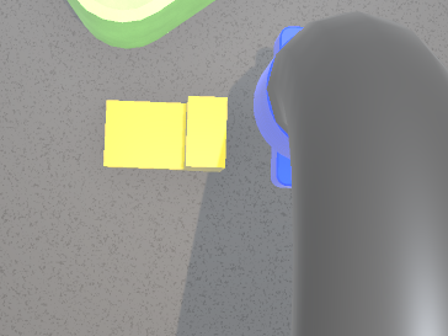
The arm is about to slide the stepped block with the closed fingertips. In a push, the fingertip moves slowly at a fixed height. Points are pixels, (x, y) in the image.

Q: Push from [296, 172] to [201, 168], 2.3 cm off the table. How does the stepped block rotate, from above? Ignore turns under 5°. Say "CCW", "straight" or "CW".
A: CW
